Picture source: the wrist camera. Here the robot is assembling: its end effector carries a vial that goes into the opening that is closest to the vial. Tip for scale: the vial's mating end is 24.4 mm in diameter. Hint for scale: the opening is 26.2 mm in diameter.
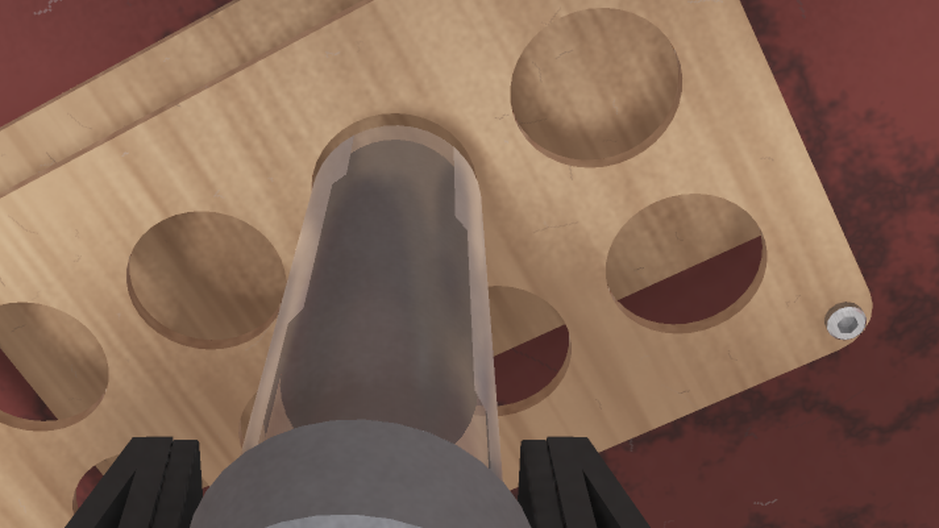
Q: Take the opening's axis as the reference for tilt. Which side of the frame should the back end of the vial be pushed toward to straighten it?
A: Right
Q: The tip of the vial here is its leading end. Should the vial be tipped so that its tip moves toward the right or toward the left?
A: Its tip should move toward the left.
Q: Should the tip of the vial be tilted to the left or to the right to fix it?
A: The tip should be tilted to the left.
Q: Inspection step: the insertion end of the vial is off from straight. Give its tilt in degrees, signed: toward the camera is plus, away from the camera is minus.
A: -5°
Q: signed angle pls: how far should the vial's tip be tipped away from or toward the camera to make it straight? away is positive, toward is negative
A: -5°
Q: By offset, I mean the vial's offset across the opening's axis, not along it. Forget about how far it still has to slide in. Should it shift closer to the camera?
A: No
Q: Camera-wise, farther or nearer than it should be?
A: Nearer
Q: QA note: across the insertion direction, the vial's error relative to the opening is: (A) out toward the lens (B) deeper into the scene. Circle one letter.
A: A
